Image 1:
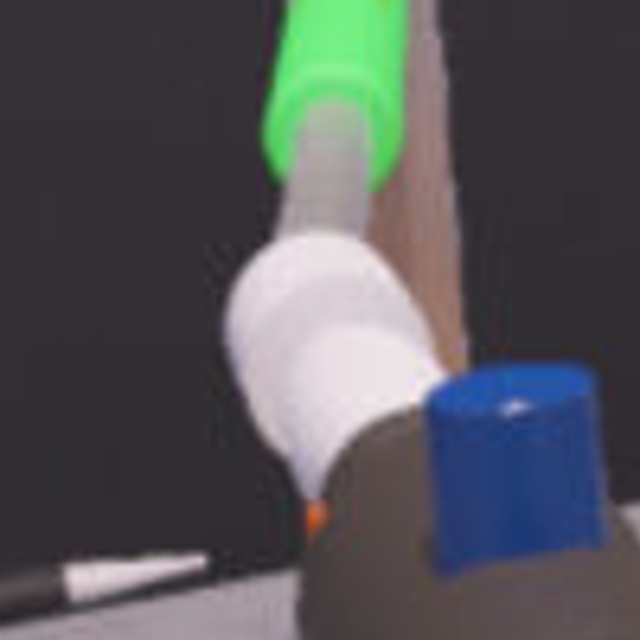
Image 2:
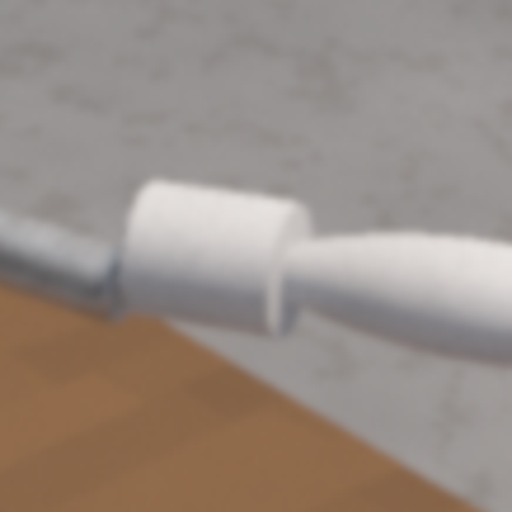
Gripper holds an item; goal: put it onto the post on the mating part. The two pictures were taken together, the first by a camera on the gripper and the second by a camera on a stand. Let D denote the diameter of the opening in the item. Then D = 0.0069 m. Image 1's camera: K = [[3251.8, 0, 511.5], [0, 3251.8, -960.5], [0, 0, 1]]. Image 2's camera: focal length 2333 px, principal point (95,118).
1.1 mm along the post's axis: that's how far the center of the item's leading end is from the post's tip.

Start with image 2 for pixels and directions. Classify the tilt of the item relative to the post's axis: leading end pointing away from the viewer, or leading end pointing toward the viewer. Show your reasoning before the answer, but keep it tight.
If it were straight, the item would be seen about 63° from end-on
It's seen about 69° from end-on
Its rear end leans 69 - 63 = 6° away from the viewer, so its leading end points toward the viewer
Final answer: Toward
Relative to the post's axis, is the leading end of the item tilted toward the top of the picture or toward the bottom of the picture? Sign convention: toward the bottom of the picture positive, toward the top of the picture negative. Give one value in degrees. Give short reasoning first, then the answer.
Leading end at (144,247)
30 mm back along its center line: (487,303)
If it were straight, that would be at (465,351)
The difference has a component of 53.3 px toward the top of the picture
At about 12.56 px/mm, that's 53.3 / 12.56 = 4.2 mm
Its rear end leans asin(4.2 / 30) = 8° that way, so its leading end points toward the bottom of the picture
Final answer: 8
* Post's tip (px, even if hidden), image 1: (304,383)
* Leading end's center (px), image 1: (315,324)
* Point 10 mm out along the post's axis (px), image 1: (297,436)
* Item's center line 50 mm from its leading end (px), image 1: (434,541)
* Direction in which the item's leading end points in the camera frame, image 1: [-0.18, 0.17, 0.97]
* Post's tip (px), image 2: (126,290)
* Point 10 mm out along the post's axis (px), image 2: (226,323)
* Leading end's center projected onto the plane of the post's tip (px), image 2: (134,244)
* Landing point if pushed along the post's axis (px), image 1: (316,319)
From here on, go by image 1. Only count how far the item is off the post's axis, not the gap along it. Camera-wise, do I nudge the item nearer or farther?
farther
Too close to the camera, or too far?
Too close.
